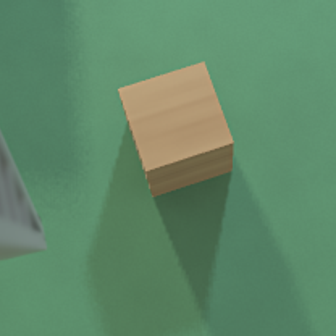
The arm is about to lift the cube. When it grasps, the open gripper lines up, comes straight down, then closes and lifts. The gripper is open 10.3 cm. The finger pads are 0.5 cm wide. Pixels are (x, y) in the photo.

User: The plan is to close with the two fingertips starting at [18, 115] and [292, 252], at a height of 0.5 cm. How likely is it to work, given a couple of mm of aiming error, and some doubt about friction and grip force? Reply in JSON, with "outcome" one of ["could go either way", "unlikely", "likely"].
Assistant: {"outcome": "unlikely"}
